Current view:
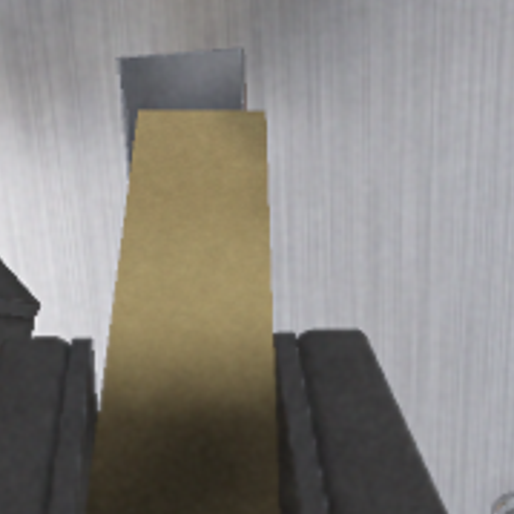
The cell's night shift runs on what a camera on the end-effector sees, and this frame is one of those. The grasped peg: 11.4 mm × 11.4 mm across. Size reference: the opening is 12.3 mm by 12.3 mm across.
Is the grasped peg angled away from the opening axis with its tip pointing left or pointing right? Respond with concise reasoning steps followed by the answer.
Tip at (203, 167)
30 mm back along its center line: (194, 352)
If it were straight, that would be at (212, 303)
The difference has a component of 20.9 px left
At about 13.5 px/mm, that's 20.9 / 13.5 = 1.5 mm
Its back end leans asin(1.5 / 30) = 3° that way, so its tip points right
Answer: Right
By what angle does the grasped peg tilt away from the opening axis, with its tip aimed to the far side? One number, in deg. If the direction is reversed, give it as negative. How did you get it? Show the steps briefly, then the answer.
If it were straight, the grasped peg would be seen about 19° from end-on
It's seen about 27° from end-on
Its back end leans 27 - 19 = 8° to the far side, so its tip points to the near side
Answer: -8
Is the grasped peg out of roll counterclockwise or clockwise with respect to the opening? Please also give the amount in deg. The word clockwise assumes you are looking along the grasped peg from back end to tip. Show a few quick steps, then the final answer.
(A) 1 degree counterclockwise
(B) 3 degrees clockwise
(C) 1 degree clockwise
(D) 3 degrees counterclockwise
Across its tip, its midline runs from (145, 167) to (260, 166)
Matched to the opening, that would run from (146, 170) to (260, 163)
So it's rolled about 3° clockwise
Answer: B
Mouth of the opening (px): (184, 116)
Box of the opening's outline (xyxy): [118, 50, 247, 178]
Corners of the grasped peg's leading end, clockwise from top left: (143, 113), (261, 112), (259, 217), (148, 218)
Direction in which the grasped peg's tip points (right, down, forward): [0.03, -0.64, 0.76]
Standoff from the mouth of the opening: 15.5 mm
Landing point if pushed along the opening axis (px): (199, 116)
